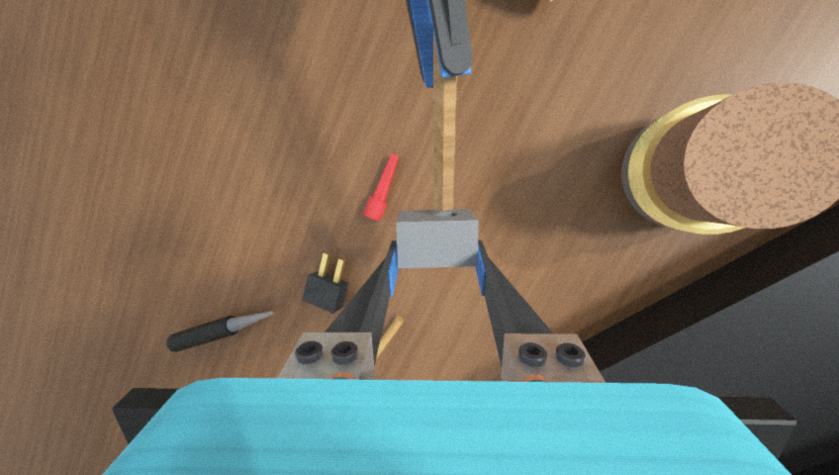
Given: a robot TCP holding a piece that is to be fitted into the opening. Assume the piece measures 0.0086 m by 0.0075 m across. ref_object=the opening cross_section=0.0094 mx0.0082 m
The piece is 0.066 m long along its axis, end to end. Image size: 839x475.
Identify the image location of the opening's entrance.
[446, 214]
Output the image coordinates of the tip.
[443, 206]
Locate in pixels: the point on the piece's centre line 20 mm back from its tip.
[444, 157]
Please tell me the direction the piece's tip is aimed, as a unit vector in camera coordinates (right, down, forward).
[0.02, 0.87, 0.50]
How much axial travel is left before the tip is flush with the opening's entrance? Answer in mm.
3.4 mm
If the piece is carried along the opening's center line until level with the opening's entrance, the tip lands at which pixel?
[443, 214]
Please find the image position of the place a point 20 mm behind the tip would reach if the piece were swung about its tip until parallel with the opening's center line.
[443, 155]
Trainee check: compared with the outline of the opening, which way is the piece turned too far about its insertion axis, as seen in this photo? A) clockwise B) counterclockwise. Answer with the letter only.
B
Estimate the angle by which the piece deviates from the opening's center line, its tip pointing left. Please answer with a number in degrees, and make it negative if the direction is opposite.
1
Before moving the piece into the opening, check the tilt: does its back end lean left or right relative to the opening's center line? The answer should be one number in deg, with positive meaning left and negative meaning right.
-1
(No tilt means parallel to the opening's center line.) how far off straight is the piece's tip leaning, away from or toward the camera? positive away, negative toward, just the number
+15°
